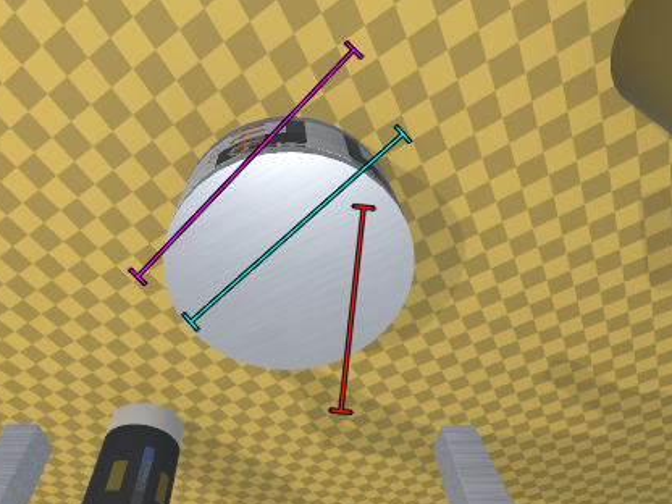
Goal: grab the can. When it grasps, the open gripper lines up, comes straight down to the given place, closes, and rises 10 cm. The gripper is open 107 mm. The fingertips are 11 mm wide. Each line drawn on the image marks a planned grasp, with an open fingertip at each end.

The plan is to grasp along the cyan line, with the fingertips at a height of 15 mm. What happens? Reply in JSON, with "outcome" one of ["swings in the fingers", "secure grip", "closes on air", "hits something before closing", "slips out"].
{"outcome": "secure grip"}
